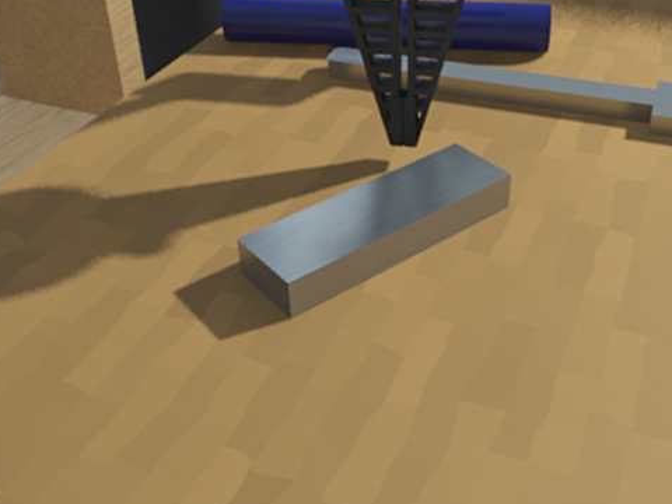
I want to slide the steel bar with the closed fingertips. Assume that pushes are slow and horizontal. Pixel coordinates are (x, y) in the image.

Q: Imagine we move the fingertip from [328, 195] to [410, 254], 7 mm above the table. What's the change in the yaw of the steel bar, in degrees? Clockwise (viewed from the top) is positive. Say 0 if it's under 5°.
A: -28
